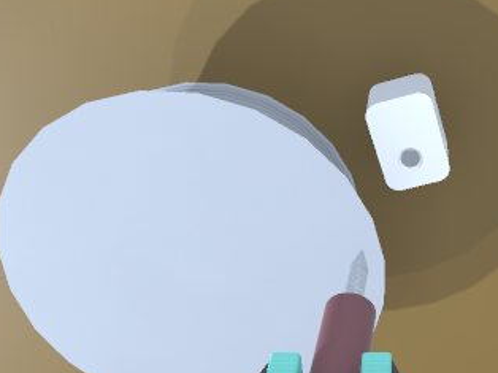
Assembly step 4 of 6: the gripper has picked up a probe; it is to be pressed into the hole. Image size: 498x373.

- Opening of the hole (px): (410, 159)
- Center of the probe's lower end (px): (362, 251)
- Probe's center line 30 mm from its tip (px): (344, 342)
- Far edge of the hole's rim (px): (409, 168)
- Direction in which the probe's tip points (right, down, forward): [0.07, -0.63, 0.77]
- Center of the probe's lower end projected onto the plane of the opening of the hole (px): (373, 163)
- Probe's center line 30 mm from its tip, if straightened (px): (352, 328)
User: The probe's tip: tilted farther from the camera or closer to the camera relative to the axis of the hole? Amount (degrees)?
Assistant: Closer, 8 degrees
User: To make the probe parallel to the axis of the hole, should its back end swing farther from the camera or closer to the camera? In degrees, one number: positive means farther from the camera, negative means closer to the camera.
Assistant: -8
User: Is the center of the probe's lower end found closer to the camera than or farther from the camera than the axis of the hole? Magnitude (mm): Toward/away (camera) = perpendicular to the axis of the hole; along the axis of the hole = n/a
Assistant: Farther, 2.2 mm
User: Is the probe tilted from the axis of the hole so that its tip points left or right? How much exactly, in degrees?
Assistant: Right, 3 degrees
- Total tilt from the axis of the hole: 8 degrees
